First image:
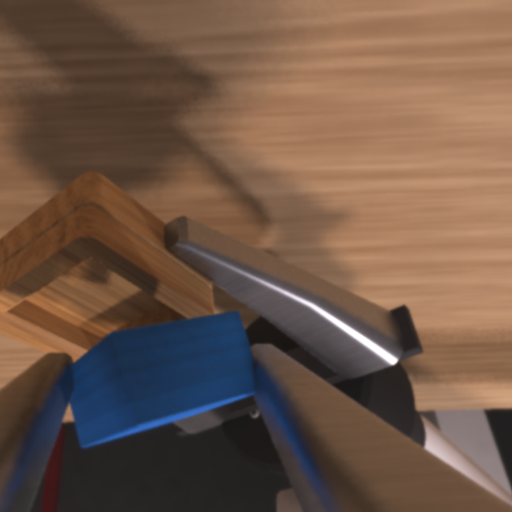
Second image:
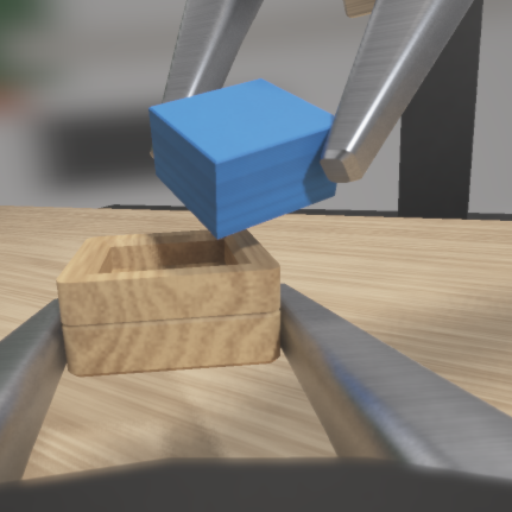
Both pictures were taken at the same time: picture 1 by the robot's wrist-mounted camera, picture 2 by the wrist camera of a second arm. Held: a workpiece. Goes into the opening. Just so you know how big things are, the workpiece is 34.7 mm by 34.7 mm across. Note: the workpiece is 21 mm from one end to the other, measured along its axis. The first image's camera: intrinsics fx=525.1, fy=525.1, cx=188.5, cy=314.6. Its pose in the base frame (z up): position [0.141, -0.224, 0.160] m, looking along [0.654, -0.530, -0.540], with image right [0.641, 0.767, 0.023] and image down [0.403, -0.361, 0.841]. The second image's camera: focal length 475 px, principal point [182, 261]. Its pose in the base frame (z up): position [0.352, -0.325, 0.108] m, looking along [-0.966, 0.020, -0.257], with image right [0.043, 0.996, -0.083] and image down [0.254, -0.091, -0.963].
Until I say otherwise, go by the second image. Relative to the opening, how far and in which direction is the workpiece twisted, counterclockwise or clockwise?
It's twisted 23° counterclockwise.
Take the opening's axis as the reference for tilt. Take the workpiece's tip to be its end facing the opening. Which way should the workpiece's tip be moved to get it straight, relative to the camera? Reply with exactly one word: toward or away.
toward
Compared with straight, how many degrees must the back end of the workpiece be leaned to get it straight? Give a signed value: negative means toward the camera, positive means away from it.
+26°
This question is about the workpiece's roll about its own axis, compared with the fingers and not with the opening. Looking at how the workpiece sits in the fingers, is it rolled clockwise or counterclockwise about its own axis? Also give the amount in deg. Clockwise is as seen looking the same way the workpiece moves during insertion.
28 degrees clockwise
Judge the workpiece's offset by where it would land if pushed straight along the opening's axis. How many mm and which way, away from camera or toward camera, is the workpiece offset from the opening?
1.4 mm away from the camera.
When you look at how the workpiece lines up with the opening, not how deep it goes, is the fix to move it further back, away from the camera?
No
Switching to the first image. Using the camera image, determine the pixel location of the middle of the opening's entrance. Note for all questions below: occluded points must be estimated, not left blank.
[94, 318]
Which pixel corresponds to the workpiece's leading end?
[146, 341]
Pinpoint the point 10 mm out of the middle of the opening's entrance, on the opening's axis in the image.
[92, 348]
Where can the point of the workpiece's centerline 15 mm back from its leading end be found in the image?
[163, 398]
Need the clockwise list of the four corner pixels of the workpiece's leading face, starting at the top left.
[63, 370], [111, 331], [235, 310], [171, 348]
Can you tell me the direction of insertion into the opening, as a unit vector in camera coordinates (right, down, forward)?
[-0.04, -0.83, 0.56]
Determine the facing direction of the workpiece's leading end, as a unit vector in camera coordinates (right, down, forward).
[-0.29, -0.93, 0.20]
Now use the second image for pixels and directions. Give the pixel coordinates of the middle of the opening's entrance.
[167, 250]
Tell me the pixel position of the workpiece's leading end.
[240, 186]
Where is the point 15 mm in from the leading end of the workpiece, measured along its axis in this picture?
[241, 134]
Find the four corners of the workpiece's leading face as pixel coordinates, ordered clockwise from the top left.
[158, 177], [258, 146], [332, 197], [217, 239]
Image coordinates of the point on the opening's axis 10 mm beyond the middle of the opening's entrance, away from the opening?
[165, 214]
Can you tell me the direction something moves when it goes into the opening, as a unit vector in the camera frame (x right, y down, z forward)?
[0.06, 0.97, 0.25]
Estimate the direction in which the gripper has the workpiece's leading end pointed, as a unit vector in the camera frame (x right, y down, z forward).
[0.06, 0.76, 0.65]
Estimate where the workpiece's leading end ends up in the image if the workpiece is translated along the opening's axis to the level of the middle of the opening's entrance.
[242, 245]
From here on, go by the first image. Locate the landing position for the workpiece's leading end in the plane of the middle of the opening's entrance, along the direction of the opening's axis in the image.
[147, 290]
